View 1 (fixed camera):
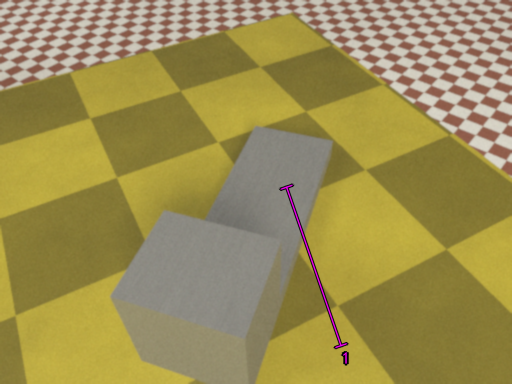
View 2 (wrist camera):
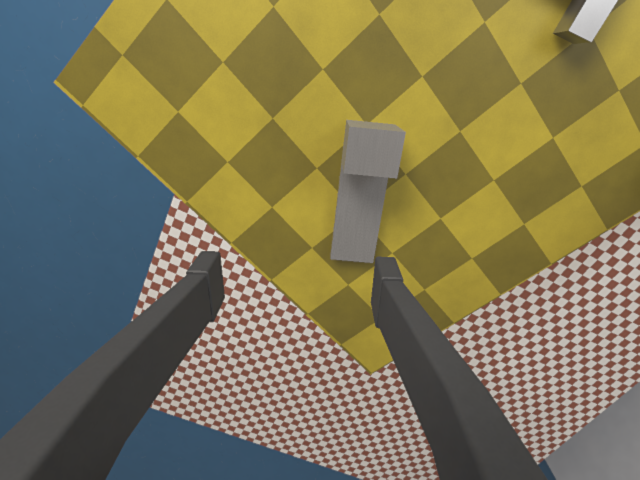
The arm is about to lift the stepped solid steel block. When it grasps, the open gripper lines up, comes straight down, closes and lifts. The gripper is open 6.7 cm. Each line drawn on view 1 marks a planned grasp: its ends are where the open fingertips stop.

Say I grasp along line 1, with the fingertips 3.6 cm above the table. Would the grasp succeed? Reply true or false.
false
